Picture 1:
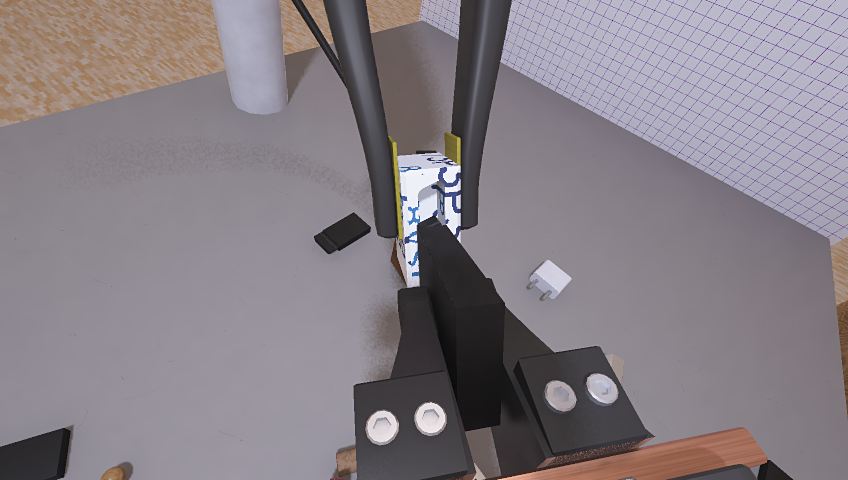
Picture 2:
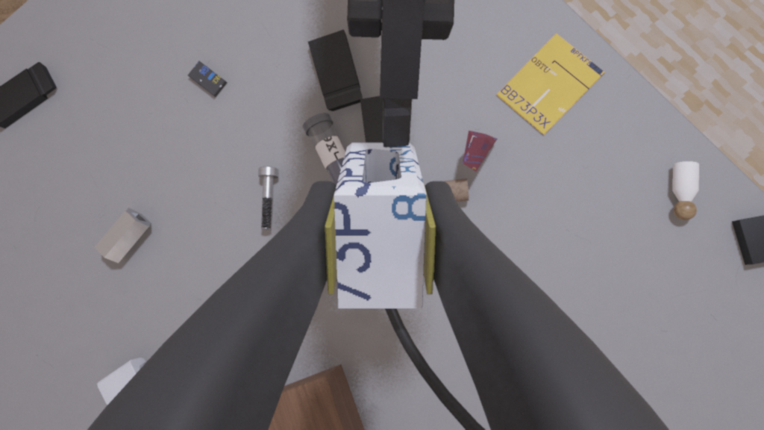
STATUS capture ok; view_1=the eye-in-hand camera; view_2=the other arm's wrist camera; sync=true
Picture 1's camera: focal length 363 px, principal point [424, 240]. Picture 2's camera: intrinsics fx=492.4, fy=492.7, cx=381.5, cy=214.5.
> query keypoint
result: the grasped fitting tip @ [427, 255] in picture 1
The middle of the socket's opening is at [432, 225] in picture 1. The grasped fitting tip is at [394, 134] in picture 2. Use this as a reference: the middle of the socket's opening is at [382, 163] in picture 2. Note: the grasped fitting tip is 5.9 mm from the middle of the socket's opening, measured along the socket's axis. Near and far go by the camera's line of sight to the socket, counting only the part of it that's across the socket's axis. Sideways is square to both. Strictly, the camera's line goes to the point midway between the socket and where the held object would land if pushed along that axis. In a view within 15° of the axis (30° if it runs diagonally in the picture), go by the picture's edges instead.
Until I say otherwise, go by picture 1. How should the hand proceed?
Tilt the grasped fitting's rear end 2° to the far side, pivoting on its tip. Shift the grasped fitting 7 mm right and 6 mm to the near side. Then slide it straight in.
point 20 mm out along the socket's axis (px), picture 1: [447, 248]
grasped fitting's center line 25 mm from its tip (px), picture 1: [443, 290]
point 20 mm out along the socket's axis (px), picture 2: [382, 84]
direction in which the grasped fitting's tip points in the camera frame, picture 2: [-0.03, 0.92, 0.39]
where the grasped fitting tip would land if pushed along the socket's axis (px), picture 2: [394, 155]
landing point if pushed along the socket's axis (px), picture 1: [423, 248]
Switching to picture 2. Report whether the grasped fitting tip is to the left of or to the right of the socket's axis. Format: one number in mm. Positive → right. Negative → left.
3
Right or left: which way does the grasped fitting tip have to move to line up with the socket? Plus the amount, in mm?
3 mm left
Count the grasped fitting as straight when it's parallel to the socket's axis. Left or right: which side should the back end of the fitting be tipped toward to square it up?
Left
